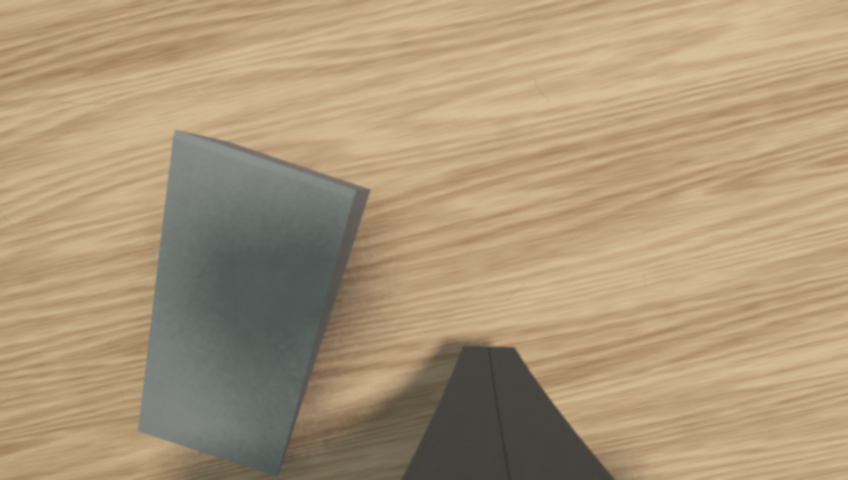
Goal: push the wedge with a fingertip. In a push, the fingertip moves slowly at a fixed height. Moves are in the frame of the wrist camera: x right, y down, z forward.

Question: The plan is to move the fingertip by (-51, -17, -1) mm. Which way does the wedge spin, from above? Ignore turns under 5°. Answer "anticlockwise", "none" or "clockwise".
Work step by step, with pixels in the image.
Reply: The push goes from (486, 361) to (294, 296).
In the image, it goes mostly left.
The center of mass is at (254, 278). Projected to the push's height, it's at (249, 281).
The push's line passes through the center of mass.
Pushing left, through the center of mass, slides it with almost no turn.
Answer: none

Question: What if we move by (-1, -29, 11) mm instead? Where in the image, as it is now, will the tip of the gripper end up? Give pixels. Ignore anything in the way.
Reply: (478, 251)

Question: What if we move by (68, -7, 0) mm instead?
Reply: (740, 334)
